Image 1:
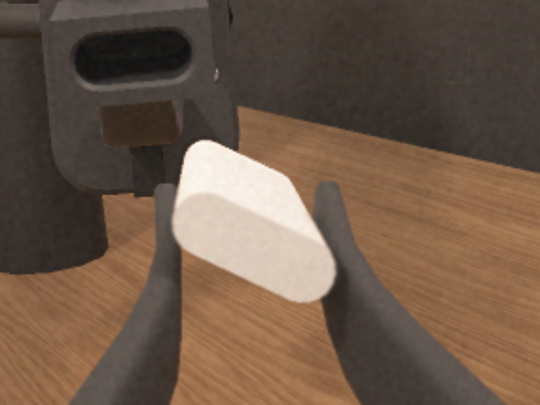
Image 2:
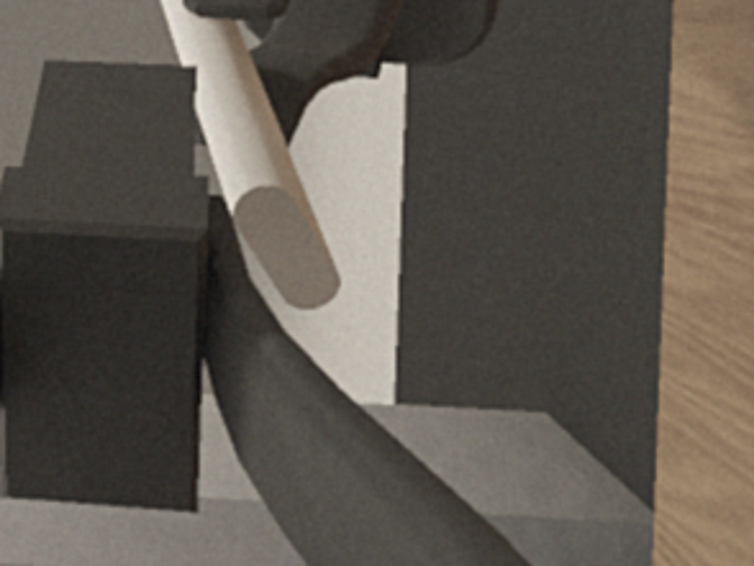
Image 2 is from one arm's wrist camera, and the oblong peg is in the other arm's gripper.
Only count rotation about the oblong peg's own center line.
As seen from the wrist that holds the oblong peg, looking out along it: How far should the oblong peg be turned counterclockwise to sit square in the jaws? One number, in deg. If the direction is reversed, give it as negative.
26
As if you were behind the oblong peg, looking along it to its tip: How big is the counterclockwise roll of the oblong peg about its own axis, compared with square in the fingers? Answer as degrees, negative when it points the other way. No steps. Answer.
-26
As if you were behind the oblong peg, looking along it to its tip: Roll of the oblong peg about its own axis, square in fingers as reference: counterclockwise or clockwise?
Clockwise
